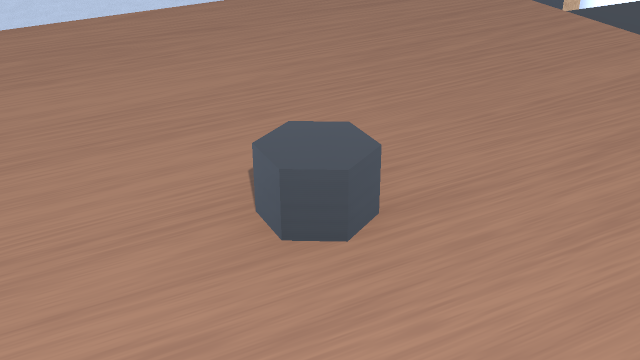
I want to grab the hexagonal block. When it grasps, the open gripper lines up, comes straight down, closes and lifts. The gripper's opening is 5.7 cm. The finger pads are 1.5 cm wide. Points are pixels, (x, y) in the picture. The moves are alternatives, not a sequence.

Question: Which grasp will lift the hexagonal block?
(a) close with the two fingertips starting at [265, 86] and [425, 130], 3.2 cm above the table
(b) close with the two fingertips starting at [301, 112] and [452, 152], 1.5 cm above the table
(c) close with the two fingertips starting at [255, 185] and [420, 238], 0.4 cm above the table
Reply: (c)

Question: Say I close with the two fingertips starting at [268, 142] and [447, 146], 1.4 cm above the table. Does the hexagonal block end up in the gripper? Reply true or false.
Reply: false

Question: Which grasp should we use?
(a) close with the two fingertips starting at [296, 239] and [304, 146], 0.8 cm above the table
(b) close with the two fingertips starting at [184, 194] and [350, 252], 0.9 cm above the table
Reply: (a)

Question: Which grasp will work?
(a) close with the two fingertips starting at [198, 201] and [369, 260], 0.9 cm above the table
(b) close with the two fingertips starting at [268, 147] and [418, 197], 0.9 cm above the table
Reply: (b)
